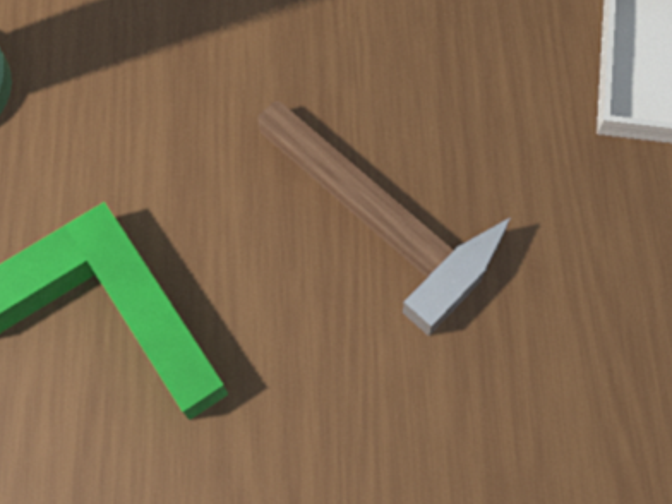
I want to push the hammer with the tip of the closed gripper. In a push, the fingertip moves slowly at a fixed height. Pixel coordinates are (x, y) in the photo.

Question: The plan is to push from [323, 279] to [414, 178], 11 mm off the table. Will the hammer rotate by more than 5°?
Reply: Yes.
